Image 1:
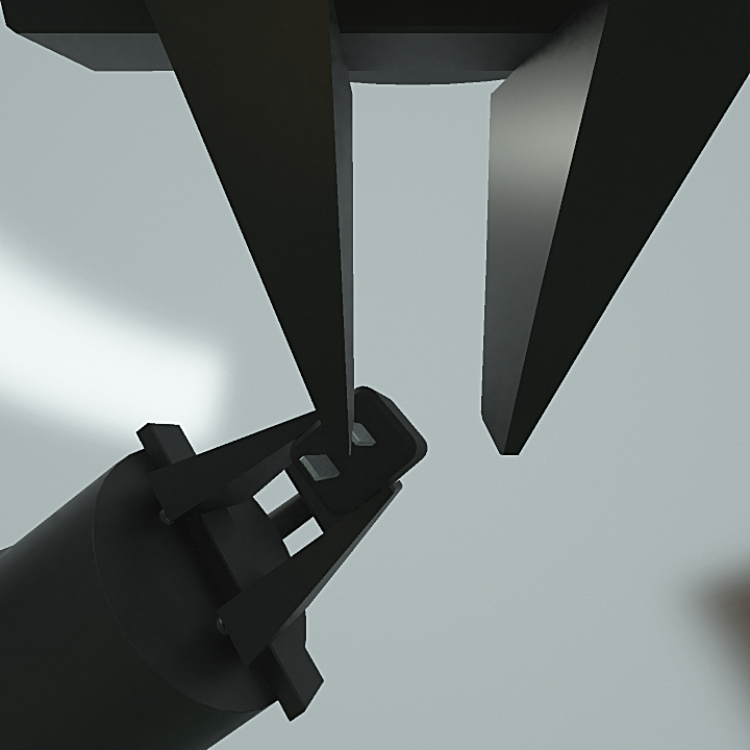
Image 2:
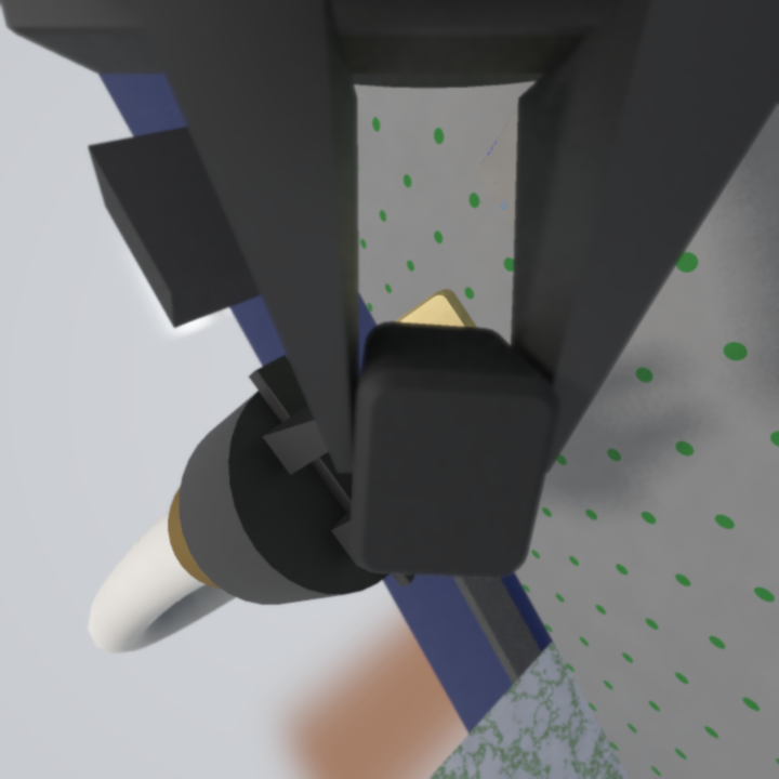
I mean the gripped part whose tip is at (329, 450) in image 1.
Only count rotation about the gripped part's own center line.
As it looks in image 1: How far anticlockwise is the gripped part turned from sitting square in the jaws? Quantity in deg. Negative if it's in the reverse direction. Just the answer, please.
4.2
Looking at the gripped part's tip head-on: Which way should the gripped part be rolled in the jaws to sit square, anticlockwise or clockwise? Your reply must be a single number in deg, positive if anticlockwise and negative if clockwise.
-4.2
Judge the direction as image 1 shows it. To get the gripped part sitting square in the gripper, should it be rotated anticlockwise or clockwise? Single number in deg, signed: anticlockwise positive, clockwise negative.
-4.2
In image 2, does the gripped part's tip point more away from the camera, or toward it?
Away
